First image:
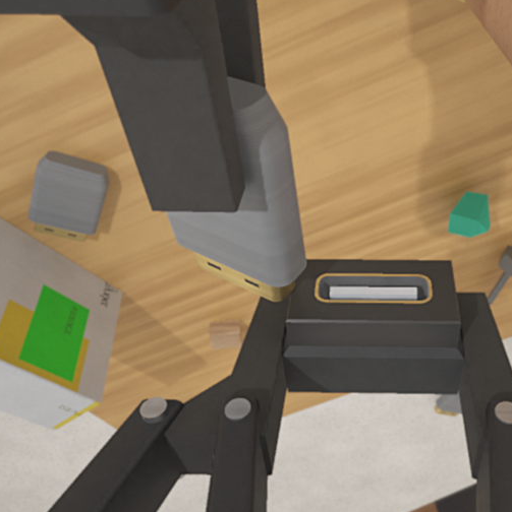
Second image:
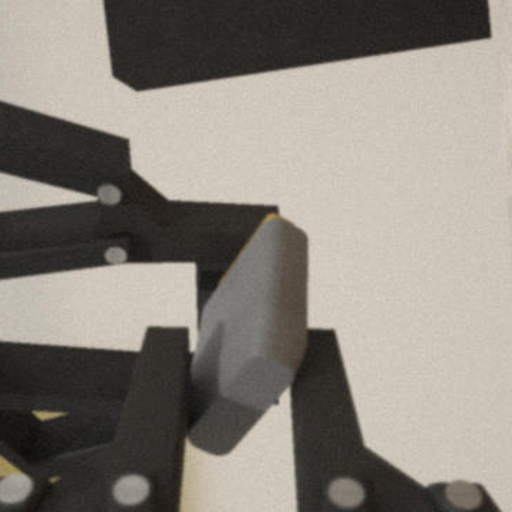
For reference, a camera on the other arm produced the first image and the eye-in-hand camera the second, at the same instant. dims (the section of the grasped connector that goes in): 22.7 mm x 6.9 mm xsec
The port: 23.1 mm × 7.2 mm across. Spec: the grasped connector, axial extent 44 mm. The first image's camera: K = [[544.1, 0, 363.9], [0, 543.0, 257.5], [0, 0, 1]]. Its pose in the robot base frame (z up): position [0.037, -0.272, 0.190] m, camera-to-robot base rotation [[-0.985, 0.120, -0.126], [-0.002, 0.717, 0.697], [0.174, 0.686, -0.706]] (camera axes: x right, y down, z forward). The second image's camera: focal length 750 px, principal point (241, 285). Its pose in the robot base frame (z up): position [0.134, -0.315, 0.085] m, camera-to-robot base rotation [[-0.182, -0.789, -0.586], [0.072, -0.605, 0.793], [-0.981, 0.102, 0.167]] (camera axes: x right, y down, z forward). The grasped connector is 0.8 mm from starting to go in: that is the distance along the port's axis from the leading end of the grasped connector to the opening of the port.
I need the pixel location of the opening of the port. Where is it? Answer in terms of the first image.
(373, 288)
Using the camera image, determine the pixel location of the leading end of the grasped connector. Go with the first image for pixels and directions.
(246, 274)
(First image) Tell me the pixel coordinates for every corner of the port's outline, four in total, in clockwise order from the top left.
(319, 275), (427, 276), (429, 301), (317, 299)
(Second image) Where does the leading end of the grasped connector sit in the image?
(256, 257)
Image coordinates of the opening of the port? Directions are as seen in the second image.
(241, 352)
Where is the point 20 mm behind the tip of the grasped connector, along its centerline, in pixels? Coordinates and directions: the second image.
(249, 317)
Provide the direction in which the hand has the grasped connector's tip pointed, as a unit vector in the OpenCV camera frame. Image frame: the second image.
[0.08, -0.58, 0.81]
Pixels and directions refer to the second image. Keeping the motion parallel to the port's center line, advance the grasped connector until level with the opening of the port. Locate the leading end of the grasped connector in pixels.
(256, 255)
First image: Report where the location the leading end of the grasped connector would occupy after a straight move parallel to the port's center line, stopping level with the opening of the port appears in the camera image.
(246, 277)
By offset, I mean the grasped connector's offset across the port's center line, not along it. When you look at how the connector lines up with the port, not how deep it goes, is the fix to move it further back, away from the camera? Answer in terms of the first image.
No
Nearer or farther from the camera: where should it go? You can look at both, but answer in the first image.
nearer
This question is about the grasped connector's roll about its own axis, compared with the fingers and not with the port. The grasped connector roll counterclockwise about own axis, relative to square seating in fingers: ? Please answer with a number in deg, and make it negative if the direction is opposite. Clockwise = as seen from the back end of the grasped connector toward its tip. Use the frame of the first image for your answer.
-29
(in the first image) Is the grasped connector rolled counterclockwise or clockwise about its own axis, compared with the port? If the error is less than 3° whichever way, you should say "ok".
Clockwise
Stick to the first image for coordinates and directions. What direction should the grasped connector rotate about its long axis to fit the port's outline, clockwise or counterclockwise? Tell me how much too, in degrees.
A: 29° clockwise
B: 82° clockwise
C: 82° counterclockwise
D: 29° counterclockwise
D
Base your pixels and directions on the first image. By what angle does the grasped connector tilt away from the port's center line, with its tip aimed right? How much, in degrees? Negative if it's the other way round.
1
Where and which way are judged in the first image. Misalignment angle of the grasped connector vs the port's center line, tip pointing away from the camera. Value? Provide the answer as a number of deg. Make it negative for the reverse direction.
2
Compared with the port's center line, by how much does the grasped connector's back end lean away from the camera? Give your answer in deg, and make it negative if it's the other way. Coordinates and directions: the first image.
-2
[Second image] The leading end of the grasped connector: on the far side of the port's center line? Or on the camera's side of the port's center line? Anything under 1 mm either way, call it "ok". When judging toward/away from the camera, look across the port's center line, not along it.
Camera's side
